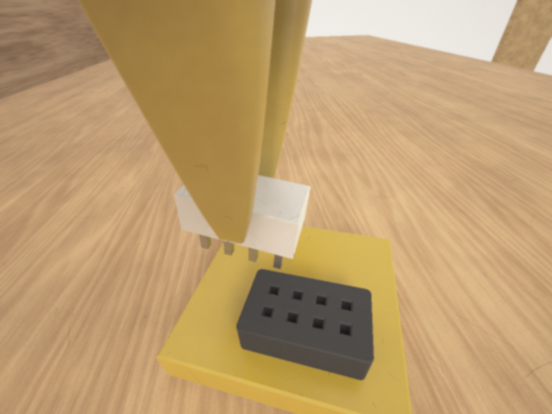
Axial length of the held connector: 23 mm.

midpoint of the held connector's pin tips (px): [245, 246]
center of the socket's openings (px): [307, 307]
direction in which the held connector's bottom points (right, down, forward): [-0.07, 0.77, 0.63]
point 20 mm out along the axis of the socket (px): [310, 266]
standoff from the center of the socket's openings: 13.8 mm
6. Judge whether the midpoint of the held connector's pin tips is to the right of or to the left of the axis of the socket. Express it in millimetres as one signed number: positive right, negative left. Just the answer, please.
-19.0
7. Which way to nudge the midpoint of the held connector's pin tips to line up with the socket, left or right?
right
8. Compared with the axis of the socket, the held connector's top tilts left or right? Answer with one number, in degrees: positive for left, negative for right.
-5
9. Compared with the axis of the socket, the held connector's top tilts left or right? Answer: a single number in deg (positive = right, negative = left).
5
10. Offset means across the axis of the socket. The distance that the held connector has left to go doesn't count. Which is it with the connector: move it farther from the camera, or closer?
Move it closer to the camera, 14.4 mm.
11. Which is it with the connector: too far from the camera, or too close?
Too far from the camera, 14.4 mm.
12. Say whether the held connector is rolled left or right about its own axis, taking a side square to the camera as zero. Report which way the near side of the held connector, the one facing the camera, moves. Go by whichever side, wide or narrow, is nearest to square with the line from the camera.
left
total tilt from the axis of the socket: 6 degrees
